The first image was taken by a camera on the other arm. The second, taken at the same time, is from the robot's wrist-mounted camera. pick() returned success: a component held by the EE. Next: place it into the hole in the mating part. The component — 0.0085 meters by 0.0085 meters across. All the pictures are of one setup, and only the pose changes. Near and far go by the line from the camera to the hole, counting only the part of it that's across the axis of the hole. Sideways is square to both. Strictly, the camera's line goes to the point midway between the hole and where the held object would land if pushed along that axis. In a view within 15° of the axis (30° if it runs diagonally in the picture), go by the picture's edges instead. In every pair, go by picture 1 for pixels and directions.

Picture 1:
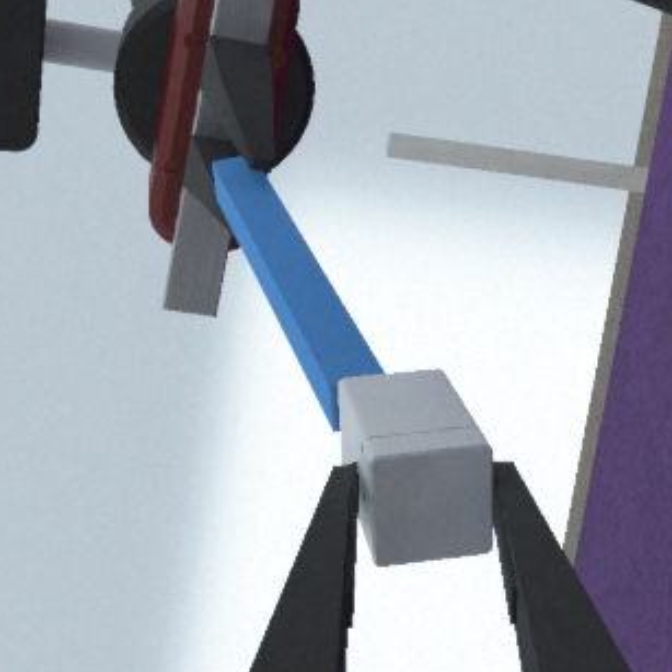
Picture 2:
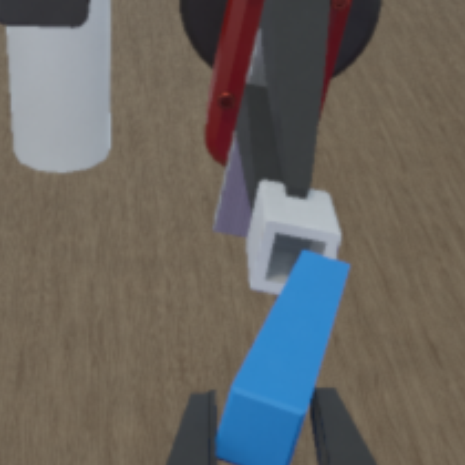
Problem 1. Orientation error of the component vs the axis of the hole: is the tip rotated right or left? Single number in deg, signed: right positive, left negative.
3

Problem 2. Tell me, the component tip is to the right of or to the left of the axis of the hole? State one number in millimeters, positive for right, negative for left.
-3

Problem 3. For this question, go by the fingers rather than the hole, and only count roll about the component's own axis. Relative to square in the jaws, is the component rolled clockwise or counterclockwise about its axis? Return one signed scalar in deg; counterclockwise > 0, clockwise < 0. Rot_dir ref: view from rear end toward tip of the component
-19

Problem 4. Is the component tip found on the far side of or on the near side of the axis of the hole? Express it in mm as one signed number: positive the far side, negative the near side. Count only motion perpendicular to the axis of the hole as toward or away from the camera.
2

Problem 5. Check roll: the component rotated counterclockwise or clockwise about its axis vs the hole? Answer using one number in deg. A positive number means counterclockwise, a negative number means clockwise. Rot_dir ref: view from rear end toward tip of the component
-4
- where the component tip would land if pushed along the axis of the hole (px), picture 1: (376, 443)

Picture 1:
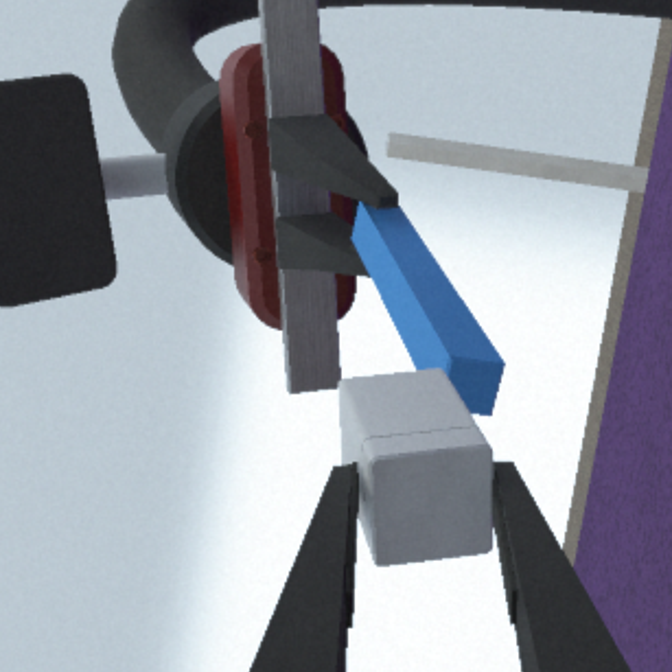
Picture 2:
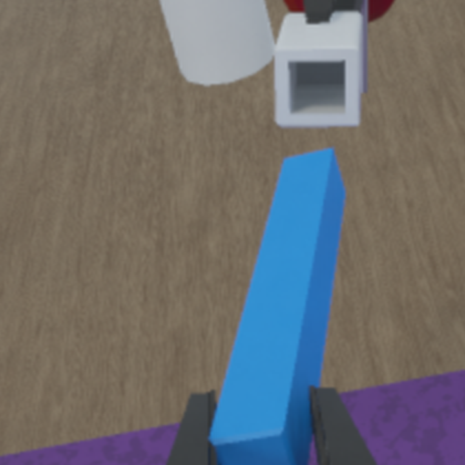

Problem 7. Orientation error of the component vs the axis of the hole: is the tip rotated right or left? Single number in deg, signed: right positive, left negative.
-2

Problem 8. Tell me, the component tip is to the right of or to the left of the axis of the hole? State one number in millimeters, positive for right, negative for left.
12

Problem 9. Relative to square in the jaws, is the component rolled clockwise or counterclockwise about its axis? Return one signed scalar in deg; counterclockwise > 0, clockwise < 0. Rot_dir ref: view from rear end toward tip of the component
14

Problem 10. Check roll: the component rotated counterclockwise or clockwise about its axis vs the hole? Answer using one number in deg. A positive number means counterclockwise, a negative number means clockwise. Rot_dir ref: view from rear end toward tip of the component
14
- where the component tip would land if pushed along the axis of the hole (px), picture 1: (486, 410)

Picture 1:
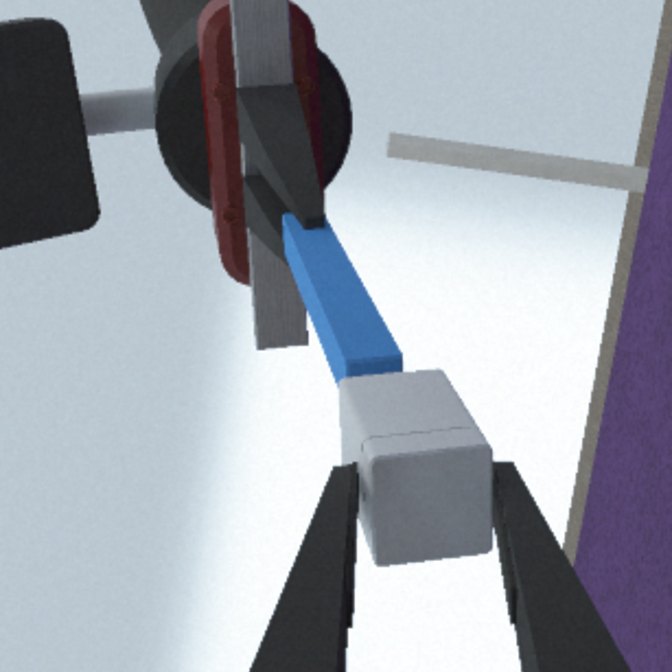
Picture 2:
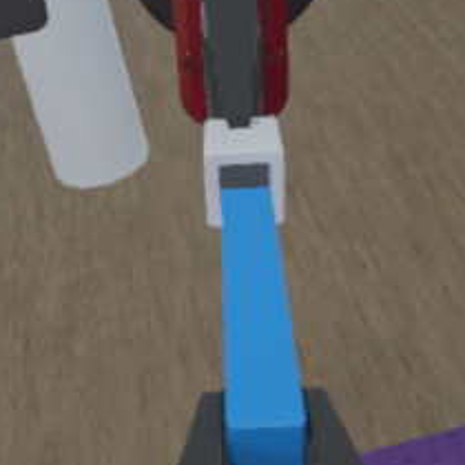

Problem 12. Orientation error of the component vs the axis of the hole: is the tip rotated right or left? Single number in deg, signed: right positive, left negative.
0

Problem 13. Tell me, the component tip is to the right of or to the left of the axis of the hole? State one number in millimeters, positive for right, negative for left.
0

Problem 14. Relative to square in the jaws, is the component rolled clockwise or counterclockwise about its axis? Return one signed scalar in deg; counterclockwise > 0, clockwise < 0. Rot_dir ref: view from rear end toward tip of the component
0

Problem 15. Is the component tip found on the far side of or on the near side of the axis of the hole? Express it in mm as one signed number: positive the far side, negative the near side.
0

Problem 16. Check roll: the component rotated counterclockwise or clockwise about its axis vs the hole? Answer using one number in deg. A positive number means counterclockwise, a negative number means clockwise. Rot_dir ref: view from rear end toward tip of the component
0
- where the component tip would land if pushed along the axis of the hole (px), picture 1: (392, 421)

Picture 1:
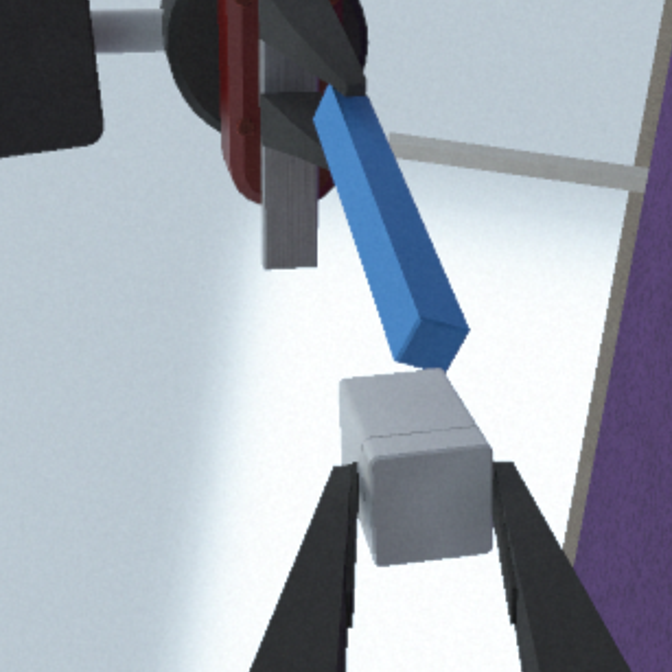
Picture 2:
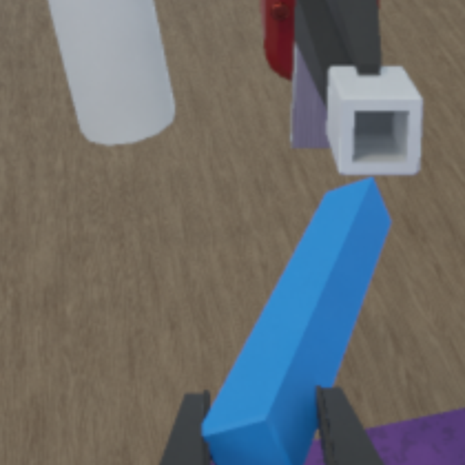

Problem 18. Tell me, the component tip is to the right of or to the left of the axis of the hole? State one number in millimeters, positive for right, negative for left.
10

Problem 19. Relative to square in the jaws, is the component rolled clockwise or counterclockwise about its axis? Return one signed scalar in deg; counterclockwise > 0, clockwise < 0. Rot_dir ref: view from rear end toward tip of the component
21

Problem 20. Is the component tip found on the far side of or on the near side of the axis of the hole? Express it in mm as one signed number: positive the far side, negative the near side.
-1

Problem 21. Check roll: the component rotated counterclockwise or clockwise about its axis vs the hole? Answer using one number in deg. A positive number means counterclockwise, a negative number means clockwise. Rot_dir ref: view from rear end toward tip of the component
24
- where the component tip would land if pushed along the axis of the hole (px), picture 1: (454, 381)
